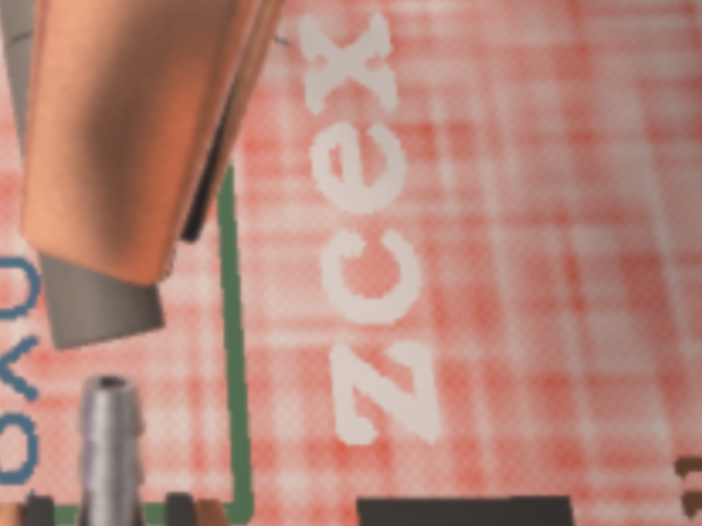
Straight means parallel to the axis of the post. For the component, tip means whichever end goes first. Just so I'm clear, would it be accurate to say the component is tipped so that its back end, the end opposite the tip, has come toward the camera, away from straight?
No
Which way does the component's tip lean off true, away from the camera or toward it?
Toward
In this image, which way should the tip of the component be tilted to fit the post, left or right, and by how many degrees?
Left, 11 degrees
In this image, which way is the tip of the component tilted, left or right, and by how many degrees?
Right, 11 degrees
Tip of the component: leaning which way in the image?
Right
